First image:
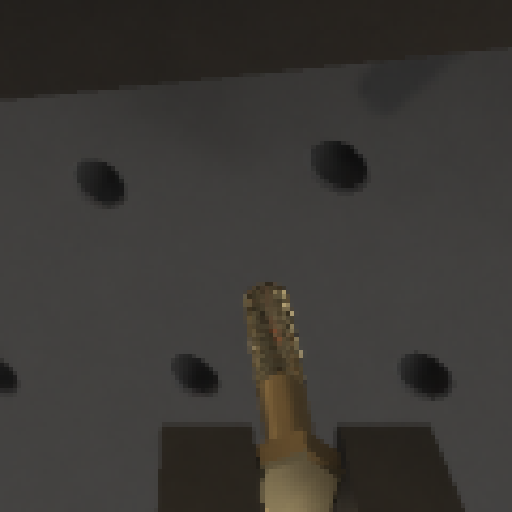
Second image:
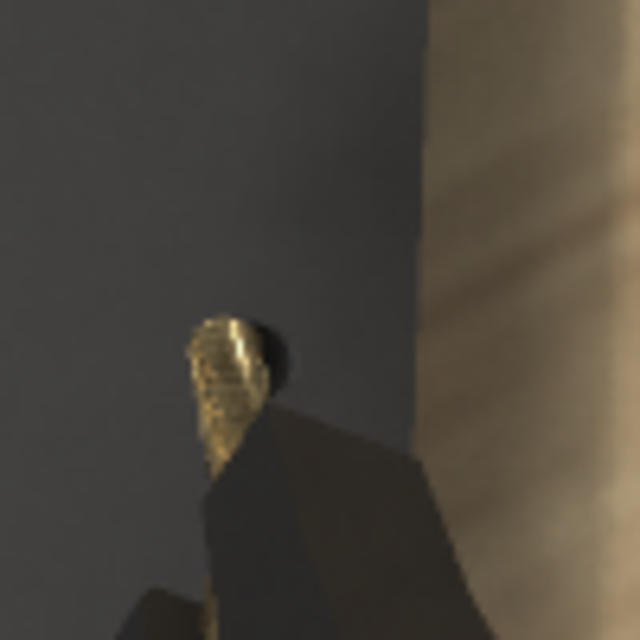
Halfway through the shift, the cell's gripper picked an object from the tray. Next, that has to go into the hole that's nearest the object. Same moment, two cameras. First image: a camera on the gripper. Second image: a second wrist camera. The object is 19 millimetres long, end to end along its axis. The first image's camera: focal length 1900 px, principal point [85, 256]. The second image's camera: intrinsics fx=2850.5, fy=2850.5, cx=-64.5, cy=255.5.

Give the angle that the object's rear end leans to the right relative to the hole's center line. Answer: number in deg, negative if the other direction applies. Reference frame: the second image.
0
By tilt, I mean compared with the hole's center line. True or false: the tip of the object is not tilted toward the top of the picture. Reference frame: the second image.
False
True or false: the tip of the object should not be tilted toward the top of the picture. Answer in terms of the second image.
True
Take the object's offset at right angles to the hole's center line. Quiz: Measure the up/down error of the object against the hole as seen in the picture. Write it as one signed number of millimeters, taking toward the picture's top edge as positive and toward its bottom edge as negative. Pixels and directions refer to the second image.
+1.8 mm
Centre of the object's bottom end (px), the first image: [266, 300]
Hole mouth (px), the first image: [337, 166]
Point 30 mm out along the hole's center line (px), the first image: [149, 490]
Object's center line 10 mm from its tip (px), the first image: [281, 393]
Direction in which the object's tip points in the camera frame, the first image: [-0.01, -0.53, 0.85]
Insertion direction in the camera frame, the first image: [0.43, -0.63, 0.64]
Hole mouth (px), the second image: [248, 364]
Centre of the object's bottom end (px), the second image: [223, 344]
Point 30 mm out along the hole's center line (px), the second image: [352, 438]
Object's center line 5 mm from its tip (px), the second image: [235, 411]
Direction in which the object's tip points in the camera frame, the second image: [-0.01, -0.53, 0.85]
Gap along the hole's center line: 10.6 mm
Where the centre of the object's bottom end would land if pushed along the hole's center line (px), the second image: [197, 325]
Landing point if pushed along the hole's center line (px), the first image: [325, 197]
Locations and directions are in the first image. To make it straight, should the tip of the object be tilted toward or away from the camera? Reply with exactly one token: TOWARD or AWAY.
TOWARD
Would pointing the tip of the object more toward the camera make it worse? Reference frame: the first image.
No
